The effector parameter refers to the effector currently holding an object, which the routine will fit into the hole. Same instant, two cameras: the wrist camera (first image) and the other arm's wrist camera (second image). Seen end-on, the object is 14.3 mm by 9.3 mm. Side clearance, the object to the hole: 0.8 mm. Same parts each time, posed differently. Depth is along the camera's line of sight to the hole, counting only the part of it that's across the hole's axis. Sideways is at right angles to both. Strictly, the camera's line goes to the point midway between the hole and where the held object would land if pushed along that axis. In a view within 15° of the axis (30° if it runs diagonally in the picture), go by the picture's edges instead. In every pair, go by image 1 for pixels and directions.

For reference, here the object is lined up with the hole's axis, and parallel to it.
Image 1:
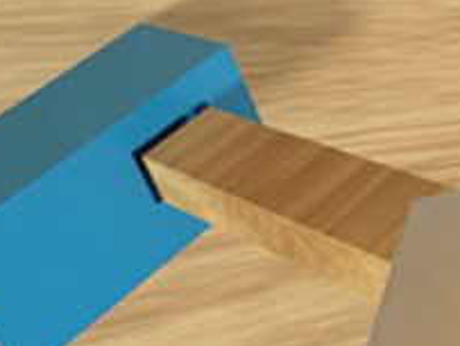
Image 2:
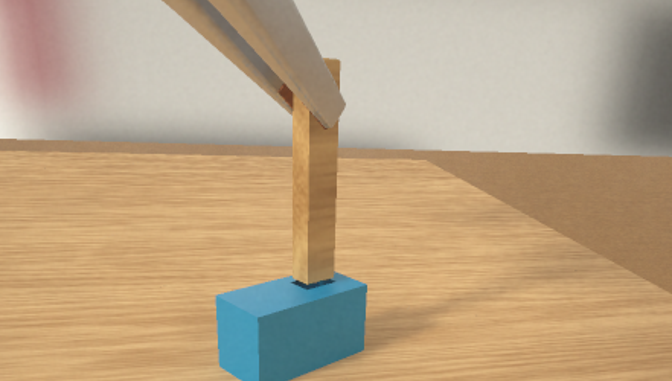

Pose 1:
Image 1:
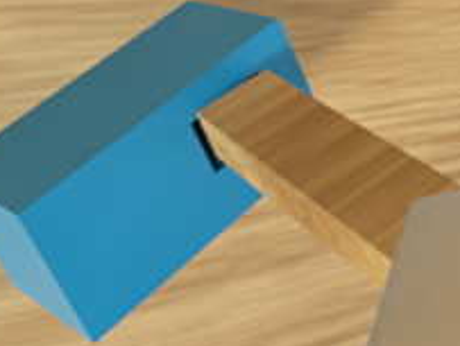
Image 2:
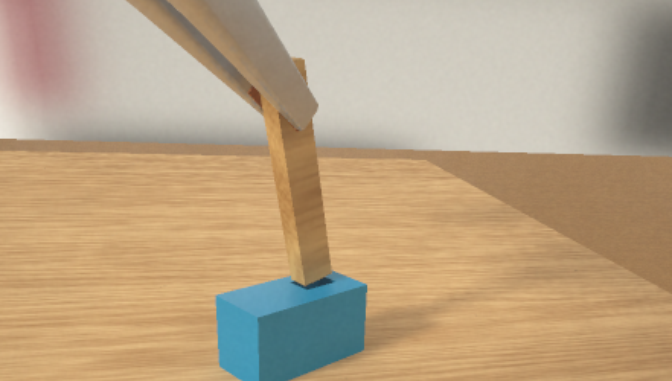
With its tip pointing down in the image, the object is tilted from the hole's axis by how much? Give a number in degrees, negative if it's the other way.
-8
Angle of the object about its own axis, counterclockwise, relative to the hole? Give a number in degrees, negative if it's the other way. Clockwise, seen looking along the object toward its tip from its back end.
-2
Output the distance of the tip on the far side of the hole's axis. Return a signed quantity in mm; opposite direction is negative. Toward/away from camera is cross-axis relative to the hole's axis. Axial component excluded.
-1.0
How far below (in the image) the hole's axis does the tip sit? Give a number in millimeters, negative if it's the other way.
-1.8
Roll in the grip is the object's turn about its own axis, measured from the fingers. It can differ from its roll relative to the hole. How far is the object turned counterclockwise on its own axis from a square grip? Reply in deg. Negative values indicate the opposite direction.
0
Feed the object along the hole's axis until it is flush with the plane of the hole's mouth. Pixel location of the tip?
[236, 110]

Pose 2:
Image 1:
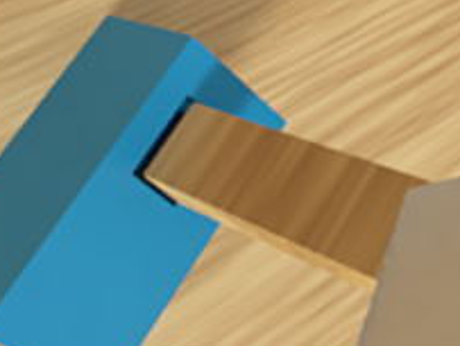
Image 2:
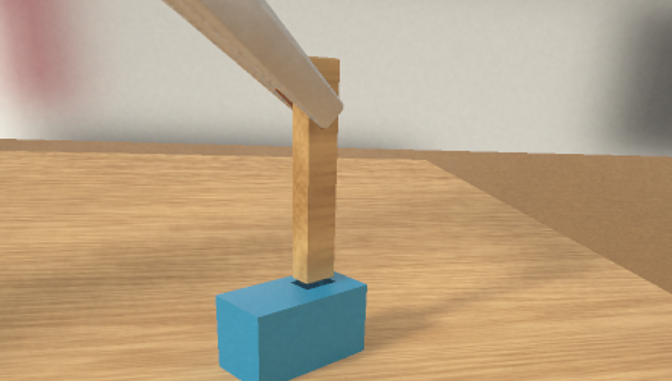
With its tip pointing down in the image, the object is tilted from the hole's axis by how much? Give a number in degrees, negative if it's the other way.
0
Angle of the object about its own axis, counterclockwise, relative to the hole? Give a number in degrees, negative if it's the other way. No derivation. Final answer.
0
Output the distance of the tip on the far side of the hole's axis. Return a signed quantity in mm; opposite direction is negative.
-0.2
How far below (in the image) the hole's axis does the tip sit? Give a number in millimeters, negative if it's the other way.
-0.1
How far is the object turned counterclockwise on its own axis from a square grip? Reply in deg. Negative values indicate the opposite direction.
22
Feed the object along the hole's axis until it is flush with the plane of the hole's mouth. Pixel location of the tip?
[180, 150]

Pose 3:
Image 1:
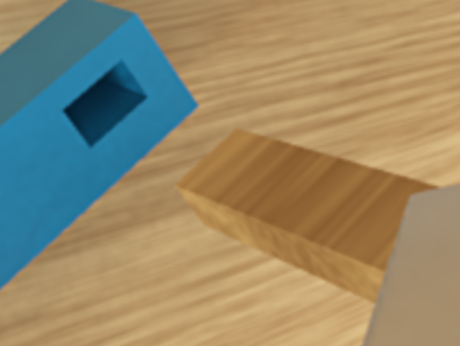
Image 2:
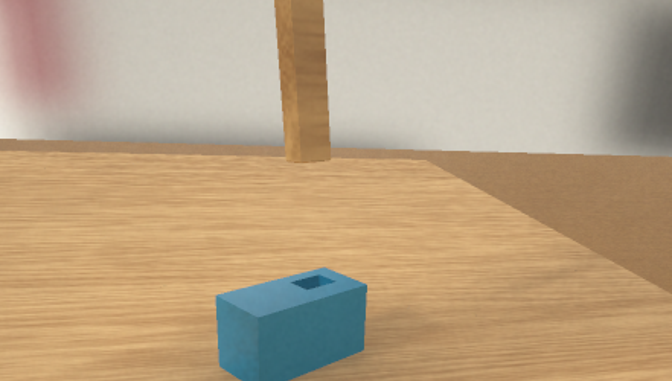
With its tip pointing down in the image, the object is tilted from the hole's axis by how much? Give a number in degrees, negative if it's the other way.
3
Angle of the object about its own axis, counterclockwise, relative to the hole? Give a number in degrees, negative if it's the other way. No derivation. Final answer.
-1
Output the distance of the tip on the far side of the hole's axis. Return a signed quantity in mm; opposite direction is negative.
-1.3
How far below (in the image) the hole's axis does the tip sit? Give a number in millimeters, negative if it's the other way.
3.2
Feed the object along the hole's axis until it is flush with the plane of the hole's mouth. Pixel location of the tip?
[94, 115]

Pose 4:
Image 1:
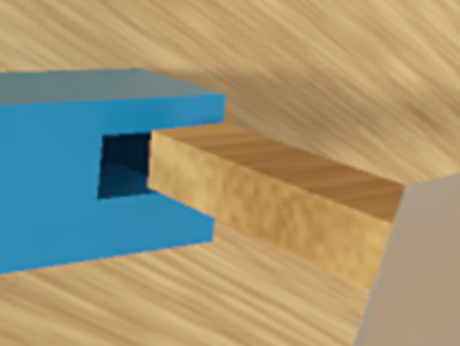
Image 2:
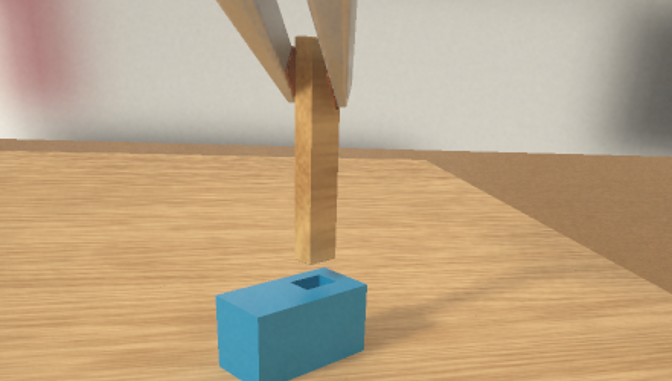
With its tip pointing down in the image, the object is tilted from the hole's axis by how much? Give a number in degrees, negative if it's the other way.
0
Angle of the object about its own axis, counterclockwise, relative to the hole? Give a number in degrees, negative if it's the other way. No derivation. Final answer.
2
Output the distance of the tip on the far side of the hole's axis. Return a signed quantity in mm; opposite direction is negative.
1.9
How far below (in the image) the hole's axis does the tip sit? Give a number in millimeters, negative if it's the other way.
-4.4
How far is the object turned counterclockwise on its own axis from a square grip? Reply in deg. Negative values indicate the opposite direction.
-30
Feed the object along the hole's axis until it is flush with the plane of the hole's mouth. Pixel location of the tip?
[161, 143]
